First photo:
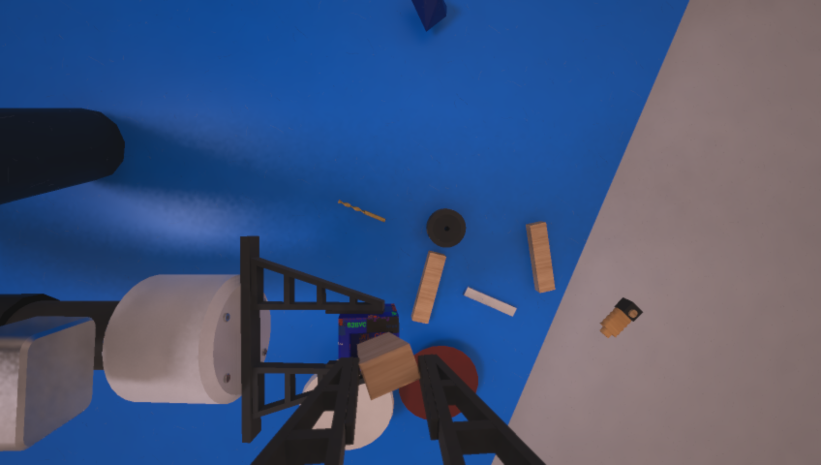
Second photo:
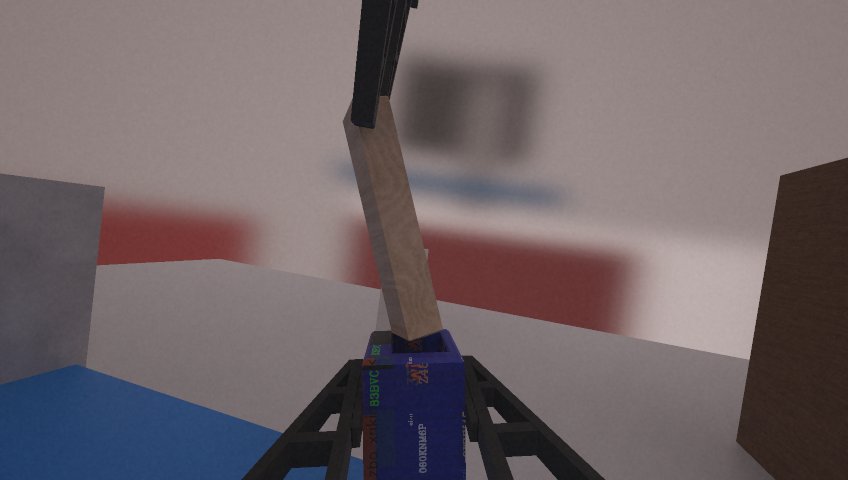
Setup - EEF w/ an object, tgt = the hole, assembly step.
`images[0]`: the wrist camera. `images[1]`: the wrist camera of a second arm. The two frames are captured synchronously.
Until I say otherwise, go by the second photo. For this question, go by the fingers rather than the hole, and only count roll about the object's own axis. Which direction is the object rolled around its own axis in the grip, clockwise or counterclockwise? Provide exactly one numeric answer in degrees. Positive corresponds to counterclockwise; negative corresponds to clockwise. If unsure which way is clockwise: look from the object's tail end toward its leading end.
19
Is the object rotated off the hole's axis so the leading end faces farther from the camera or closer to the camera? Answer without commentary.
Closer
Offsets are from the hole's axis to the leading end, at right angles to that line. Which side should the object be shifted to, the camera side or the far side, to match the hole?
The camera side, 2.9 mm.
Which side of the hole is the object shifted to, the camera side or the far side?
The far side, 2.9 mm.
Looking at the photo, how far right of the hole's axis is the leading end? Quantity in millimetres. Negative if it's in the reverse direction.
-0.5
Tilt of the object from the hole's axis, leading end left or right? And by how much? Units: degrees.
12 degrees right
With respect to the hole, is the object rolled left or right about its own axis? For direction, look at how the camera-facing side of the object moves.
Right
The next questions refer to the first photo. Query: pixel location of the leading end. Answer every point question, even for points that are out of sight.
(376, 348)
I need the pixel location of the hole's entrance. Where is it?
(371, 348)
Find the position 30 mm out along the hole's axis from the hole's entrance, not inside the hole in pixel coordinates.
(372, 368)
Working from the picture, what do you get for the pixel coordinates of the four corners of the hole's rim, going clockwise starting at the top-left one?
(349, 334), (392, 332), (392, 362), (350, 365)
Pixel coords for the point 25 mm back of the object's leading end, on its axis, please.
(379, 353)
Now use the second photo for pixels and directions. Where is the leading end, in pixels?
(416, 332)
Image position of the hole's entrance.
(418, 341)
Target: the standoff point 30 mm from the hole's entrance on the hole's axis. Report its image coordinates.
(417, 253)
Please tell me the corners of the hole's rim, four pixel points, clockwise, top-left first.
(393, 332), (439, 331), (448, 351), (391, 353)
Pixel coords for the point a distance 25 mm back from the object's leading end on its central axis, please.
(400, 263)
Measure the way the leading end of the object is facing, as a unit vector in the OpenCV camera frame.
[0.23, 0.97, 0.00]
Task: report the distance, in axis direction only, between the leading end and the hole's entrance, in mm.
2.2
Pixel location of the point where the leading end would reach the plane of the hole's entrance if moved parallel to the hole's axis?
(416, 338)
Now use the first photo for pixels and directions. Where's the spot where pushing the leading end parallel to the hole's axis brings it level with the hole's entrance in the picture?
(376, 347)
